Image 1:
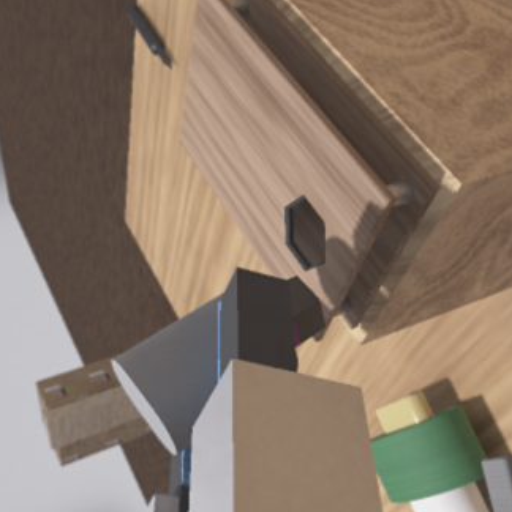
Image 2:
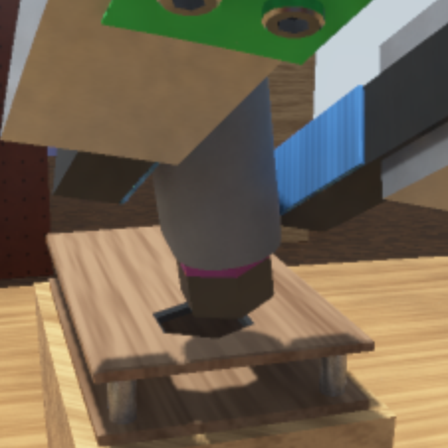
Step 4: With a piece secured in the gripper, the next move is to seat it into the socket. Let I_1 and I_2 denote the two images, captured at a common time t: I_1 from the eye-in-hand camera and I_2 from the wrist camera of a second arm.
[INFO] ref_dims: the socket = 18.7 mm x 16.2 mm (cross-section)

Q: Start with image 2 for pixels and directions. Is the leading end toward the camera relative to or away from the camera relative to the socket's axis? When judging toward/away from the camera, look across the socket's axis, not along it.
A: Toward
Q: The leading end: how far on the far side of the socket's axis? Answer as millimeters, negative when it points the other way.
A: -18.2
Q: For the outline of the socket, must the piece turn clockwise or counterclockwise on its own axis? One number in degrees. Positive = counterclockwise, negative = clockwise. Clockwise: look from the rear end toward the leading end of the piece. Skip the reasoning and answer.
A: 0.8
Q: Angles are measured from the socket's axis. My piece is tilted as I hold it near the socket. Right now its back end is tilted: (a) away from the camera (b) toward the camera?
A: b
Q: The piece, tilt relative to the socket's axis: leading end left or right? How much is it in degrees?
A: 7.1° right
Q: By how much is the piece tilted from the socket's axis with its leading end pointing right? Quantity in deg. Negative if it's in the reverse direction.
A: 7.1
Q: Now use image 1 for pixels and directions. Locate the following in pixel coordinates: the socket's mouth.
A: (304, 234)
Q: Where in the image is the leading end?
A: (304, 303)
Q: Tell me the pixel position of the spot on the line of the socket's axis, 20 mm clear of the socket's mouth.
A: (236, 253)
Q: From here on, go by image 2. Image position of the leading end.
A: (227, 296)
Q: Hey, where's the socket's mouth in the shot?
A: (202, 318)
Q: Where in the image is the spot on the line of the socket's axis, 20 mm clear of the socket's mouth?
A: (203, 217)
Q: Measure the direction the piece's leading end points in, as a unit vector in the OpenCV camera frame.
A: [0.08, 0.83, 0.55]
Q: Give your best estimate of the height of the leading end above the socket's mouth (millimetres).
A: 11.3
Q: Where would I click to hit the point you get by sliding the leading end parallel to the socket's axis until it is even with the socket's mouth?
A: (226, 357)
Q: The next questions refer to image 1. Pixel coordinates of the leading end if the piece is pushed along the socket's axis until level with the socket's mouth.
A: (342, 290)
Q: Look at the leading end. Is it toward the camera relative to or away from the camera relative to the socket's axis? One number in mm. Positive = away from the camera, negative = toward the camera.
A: -9.7
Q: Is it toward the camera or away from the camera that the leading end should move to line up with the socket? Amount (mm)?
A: 9.7 mm away
